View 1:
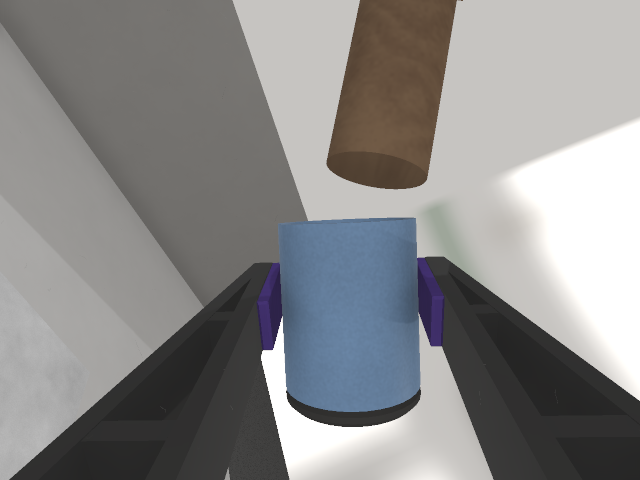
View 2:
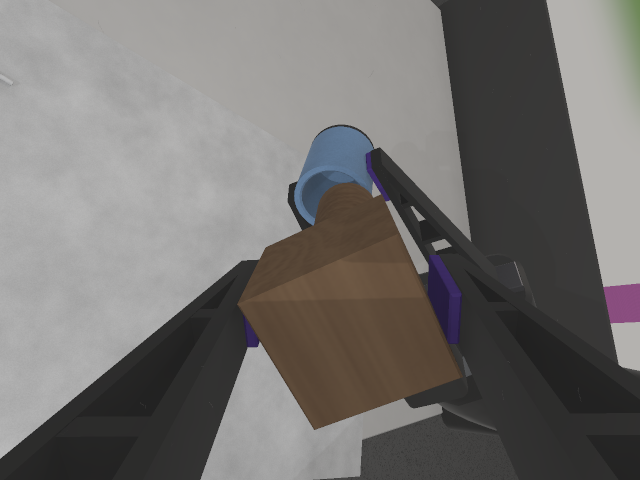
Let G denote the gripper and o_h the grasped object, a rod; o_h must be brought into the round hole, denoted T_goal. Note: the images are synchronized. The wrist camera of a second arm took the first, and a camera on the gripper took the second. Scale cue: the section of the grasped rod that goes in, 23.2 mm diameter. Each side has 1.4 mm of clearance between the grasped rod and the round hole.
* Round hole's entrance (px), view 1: (346, 220)
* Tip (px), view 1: (375, 172)
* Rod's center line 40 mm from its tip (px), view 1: (404, 17)
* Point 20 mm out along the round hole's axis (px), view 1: (342, 134)
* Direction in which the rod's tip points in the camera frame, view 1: [-0.20, 0.97, -0.16]
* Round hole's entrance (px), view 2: (332, 200)
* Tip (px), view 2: (347, 212)
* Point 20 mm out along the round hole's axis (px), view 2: (325, 228)
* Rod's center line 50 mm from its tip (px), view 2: (348, 259)
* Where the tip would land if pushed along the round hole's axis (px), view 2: (349, 197)
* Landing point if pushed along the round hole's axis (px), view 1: (377, 219)
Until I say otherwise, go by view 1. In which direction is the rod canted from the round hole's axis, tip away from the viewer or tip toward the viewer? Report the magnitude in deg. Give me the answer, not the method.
Toward, 14.6°
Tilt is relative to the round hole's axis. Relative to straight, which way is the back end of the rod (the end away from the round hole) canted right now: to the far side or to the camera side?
Far side
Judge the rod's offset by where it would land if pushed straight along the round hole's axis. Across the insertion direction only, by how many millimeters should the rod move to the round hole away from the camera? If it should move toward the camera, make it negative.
+1.4 mm
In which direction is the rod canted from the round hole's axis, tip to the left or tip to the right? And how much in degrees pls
Left, 12.4°
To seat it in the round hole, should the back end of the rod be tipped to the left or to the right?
left
